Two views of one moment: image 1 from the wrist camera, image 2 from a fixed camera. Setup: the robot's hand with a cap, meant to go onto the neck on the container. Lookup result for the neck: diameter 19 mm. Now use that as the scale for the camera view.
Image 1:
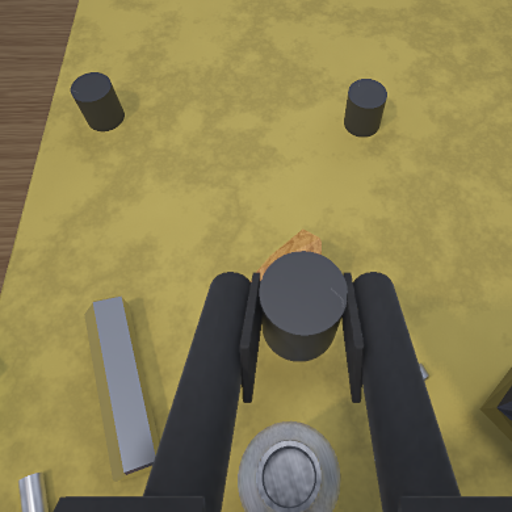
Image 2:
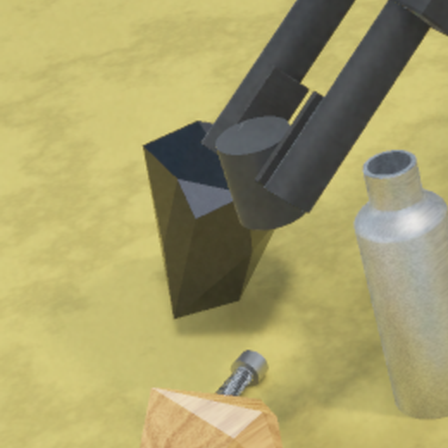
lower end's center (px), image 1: (299, 323)
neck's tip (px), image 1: (289, 476)
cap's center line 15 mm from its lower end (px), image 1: (301, 308)
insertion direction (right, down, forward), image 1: [-0.02, 0.50, 0.87]
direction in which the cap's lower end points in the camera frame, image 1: [-0.05, 0.52, 0.85]
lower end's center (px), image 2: (275, 210)
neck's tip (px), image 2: (389, 163)
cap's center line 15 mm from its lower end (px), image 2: (264, 172)
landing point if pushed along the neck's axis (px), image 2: (276, 214)
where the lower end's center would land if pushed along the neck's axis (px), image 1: (299, 325)
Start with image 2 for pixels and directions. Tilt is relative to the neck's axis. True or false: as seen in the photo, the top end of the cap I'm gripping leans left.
True
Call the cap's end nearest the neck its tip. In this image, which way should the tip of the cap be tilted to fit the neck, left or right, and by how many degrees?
Left, 2 degrees
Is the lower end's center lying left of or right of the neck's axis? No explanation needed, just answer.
left
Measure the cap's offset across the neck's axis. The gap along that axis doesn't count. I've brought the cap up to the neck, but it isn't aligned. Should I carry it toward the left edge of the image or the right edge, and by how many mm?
The right edge, 40.4 mm
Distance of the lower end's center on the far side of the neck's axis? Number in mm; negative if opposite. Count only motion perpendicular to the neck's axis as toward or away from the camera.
-15.9
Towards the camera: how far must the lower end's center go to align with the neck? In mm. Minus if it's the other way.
-15.9
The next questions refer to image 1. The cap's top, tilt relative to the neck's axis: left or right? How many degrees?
1° right
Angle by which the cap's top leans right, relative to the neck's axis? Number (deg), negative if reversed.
1
